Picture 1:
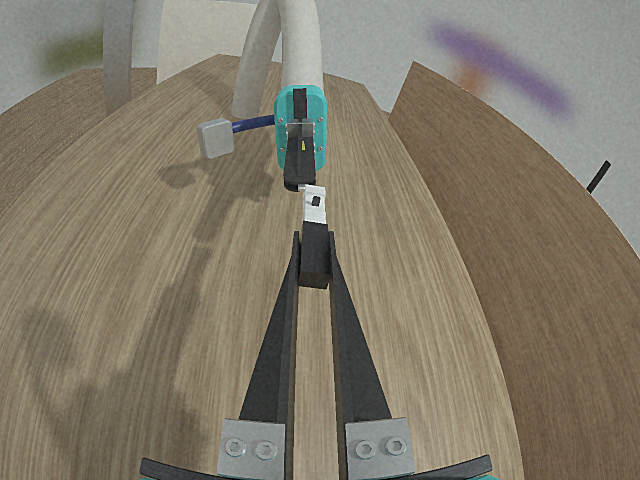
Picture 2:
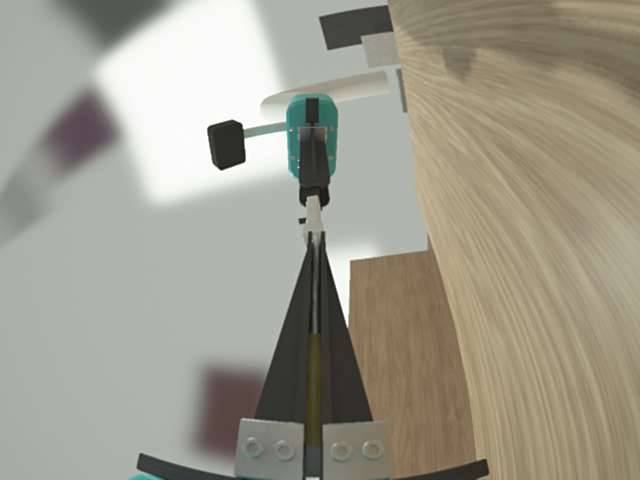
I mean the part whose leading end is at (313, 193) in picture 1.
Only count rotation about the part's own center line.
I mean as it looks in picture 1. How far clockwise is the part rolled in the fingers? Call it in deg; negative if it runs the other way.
11
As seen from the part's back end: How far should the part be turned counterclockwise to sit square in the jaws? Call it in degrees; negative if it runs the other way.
11
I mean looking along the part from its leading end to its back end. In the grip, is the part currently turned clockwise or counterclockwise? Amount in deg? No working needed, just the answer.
Counterclockwise, 11 degrees
